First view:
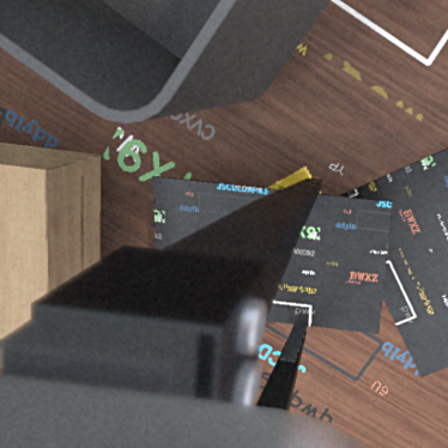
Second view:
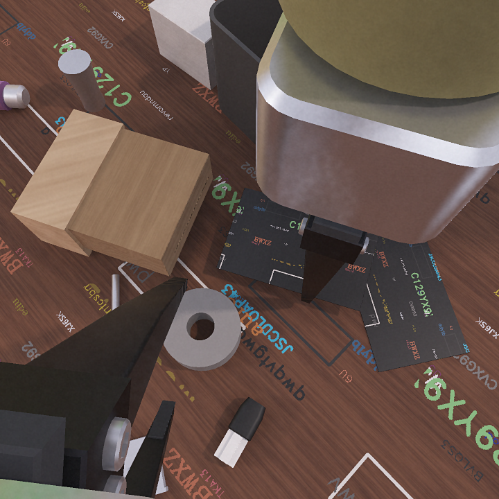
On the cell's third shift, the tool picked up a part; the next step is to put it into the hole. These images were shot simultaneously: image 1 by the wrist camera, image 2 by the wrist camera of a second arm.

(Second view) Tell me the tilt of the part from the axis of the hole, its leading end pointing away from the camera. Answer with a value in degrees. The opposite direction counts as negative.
0.8
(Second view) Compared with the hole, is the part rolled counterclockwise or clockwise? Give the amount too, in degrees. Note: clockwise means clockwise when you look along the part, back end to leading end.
Counterclockwise, 5.4 deg
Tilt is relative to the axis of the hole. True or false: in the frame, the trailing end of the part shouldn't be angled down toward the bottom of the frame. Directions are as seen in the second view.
False
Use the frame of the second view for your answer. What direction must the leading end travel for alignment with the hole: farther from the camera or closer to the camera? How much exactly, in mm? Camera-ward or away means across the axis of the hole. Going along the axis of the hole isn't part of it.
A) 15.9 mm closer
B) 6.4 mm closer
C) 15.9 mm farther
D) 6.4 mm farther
B
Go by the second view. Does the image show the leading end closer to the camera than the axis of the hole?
No
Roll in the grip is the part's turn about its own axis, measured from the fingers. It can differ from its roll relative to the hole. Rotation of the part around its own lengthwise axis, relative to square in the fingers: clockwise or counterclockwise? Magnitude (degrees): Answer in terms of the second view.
Counterclockwise, 5.4 deg
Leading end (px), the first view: [155, 244]
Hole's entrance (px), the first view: [82, 248]
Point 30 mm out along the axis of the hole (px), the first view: [164, 258]
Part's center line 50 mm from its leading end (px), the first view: [288, 259]
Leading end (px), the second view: [230, 226]
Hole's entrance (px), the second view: [192, 213]
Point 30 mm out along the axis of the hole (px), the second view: [239, 228]
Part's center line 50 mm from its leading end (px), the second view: [310, 249]
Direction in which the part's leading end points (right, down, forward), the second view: [-0.95, -0.28, 0.15]
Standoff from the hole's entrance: 23.6 mm
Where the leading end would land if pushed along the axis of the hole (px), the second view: [194, 215]
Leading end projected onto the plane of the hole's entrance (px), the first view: [93, 237]
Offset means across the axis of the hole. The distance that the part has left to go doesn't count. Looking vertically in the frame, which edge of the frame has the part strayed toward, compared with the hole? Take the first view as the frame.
The top edge
